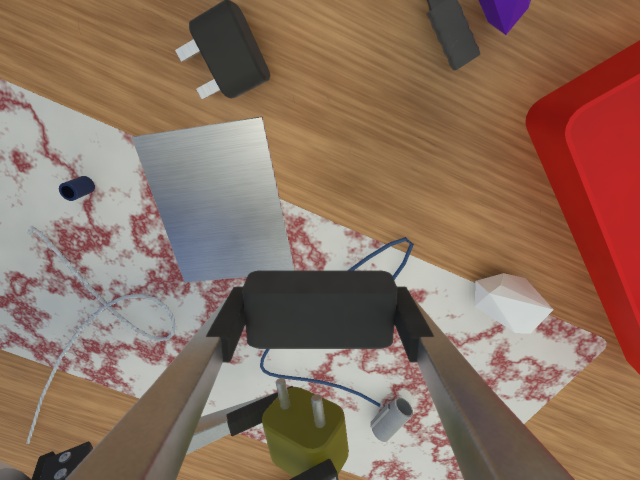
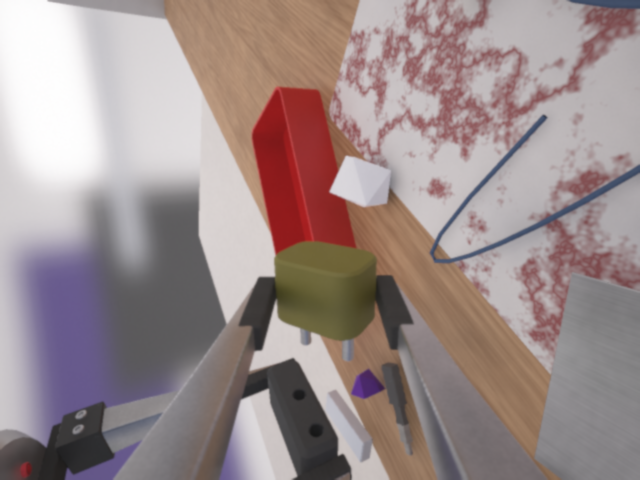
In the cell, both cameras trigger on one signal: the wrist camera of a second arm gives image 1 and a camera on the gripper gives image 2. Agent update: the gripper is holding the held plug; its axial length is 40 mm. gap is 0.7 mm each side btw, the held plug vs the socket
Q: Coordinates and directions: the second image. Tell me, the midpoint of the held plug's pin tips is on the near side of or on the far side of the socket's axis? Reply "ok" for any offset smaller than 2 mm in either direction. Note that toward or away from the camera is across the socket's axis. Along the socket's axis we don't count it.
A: ok
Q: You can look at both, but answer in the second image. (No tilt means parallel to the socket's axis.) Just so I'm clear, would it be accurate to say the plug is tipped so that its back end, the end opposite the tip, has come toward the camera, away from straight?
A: No
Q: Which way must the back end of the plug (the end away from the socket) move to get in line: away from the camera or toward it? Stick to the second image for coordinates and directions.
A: Toward it
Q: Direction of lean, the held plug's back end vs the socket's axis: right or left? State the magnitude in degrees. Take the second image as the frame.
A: Left, 0.2°
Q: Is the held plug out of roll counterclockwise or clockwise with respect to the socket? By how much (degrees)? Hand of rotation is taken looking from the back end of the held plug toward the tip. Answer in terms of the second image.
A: Counterclockwise, 34.1°
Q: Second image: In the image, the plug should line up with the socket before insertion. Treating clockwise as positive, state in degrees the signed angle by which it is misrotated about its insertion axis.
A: -34.1°
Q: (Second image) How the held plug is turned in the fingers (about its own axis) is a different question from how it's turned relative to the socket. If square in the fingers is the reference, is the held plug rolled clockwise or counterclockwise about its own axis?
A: Clockwise
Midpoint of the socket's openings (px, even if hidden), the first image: [299, 336]
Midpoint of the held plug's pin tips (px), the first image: [297, 388]
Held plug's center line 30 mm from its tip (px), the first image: [306, 438]
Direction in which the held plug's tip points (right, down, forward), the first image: [-0.11, -0.91, -0.39]
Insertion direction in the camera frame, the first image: [0.00, -0.94, -0.35]
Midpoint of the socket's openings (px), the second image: [307, 411]
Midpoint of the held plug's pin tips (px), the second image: [326, 350]
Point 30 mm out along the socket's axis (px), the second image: [305, 357]
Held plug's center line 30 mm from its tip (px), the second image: [325, 280]
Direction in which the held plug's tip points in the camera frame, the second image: [0.02, 0.95, 0.31]
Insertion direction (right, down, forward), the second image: [0.01, 0.90, 0.43]
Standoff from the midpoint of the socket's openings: 0.0321 m
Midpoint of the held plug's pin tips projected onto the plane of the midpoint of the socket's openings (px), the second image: [326, 407]
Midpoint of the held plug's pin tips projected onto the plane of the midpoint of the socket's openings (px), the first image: [295, 323]
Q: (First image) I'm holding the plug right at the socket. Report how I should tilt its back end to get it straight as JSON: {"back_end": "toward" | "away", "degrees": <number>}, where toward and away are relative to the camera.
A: {"back_end": "toward", "degrees": 2.0}
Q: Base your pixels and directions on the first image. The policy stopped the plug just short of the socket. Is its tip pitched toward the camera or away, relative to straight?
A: Its tip is pitched toward the camera.
